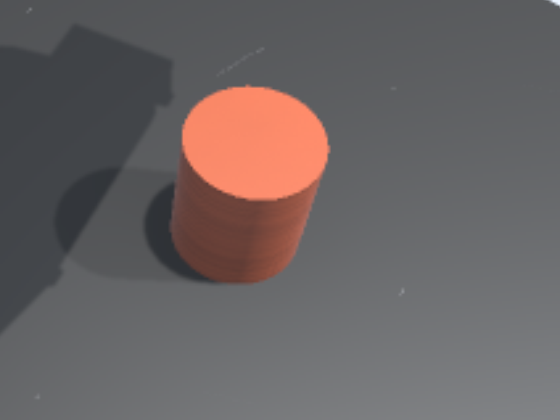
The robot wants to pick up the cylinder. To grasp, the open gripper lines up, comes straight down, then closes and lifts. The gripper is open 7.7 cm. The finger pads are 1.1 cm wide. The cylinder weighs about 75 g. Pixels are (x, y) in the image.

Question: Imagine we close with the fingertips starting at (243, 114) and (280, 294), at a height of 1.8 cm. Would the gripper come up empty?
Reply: No
